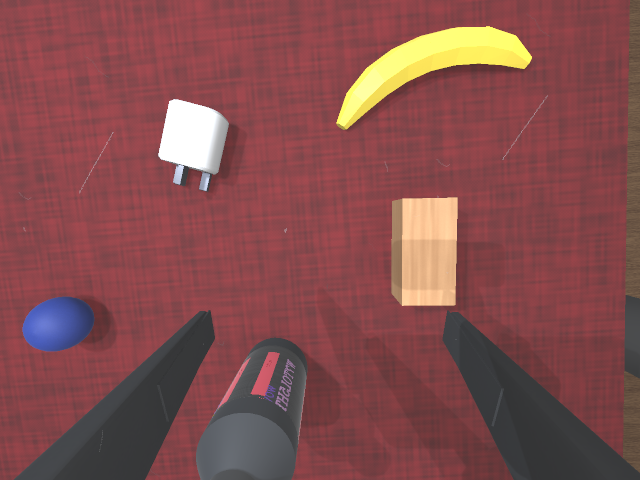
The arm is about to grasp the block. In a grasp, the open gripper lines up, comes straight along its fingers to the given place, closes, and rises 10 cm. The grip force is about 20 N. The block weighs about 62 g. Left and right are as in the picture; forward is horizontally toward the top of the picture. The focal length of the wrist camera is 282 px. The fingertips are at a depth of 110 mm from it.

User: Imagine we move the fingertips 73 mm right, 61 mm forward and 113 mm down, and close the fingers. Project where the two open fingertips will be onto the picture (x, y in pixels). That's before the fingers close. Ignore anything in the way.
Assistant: (364, 191) and (483, 190)

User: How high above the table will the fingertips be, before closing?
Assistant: 20 mm

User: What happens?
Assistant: It's held firmly, and lifts cleanly.

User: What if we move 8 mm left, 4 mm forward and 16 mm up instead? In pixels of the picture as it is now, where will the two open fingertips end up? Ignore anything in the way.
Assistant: (170, 331) and (439, 332)

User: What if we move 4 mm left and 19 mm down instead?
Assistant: (221, 308) and (418, 309)

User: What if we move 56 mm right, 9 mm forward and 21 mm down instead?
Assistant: (351, 288) and (551, 288)

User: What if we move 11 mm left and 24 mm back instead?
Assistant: (186, 382) and (413, 384)
